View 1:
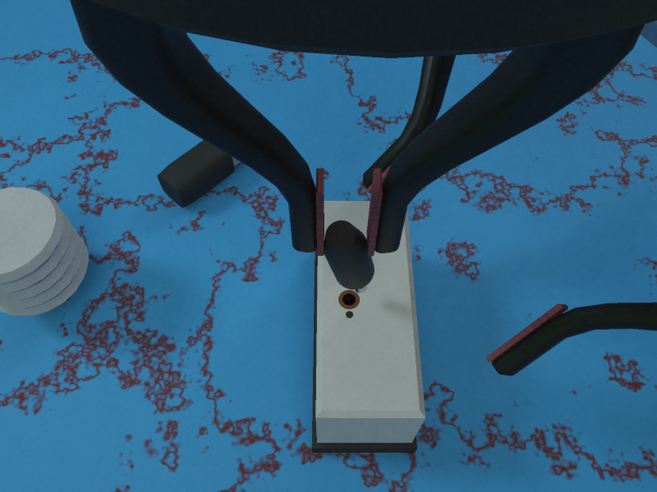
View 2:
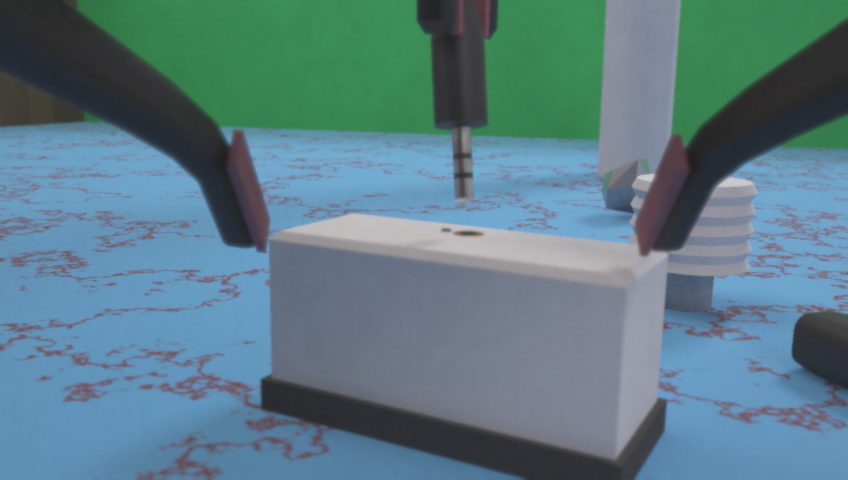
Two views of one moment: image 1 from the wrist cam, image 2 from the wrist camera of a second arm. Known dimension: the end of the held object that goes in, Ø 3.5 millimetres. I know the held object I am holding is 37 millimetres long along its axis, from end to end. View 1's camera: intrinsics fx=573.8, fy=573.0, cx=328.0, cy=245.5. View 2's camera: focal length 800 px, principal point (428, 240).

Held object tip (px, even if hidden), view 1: (361, 287)
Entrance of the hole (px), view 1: (349, 299)
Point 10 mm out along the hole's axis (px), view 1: (350, 282)
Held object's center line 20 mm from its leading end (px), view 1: (351, 262)
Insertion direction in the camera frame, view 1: [0.00, 0.52, 0.85]
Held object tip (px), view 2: (464, 201)
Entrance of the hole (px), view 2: (468, 233)
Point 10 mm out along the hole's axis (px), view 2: (469, 180)
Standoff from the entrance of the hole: 6.4 mm
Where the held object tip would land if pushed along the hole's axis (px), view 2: (463, 236)
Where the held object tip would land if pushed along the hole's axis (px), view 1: (359, 298)

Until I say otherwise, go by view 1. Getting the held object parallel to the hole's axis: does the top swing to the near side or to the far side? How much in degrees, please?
10° to the far side

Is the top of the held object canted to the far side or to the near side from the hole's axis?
Near side

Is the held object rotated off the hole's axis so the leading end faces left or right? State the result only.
Right

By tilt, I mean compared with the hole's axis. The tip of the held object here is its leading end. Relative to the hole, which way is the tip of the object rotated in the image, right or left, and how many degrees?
Right, 9 degrees

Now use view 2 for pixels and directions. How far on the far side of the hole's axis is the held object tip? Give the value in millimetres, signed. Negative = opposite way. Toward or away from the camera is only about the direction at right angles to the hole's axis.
-2.9
